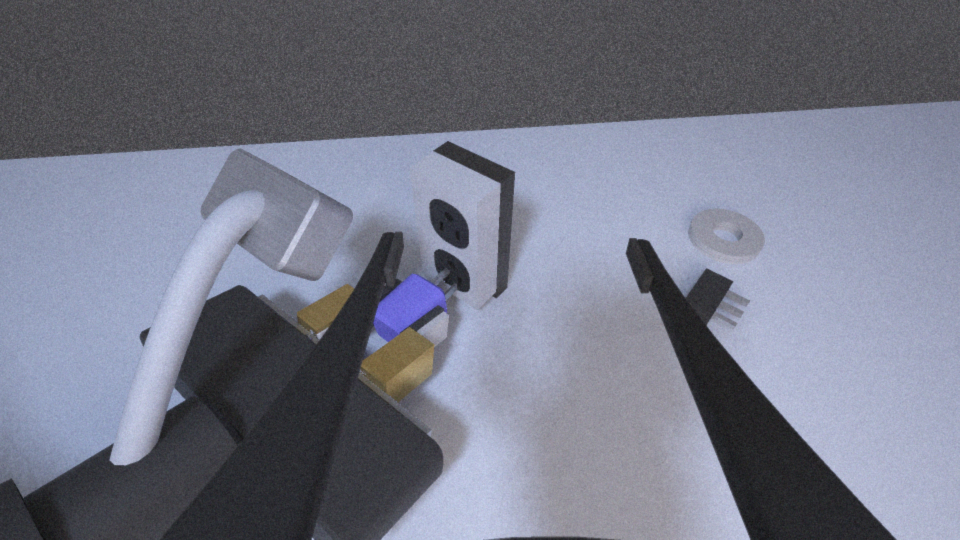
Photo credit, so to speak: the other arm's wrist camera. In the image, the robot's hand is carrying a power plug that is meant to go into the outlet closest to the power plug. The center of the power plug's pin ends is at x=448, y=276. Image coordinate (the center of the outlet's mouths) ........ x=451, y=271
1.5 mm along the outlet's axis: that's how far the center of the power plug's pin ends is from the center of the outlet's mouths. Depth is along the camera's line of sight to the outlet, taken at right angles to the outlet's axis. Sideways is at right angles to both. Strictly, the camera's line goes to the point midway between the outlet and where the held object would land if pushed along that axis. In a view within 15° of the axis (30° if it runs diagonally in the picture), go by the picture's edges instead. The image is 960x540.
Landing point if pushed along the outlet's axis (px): x=449, y=274

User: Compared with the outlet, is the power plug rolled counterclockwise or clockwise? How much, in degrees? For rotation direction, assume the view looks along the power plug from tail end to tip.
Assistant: 1° counterclockwise

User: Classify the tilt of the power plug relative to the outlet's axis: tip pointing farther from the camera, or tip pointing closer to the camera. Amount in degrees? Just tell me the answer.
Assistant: 2° closer

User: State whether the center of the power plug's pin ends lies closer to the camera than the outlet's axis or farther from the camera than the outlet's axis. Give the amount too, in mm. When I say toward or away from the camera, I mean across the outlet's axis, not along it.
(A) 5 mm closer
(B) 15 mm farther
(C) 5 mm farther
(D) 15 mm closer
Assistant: C

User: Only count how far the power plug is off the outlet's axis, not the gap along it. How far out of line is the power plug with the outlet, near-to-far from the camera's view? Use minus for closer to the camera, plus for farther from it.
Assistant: +5 mm

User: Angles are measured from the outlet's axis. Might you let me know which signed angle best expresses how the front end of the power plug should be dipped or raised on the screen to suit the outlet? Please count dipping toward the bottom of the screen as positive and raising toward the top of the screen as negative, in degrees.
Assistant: +2°

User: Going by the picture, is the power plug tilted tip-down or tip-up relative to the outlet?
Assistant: tip-up
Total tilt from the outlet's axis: 2°
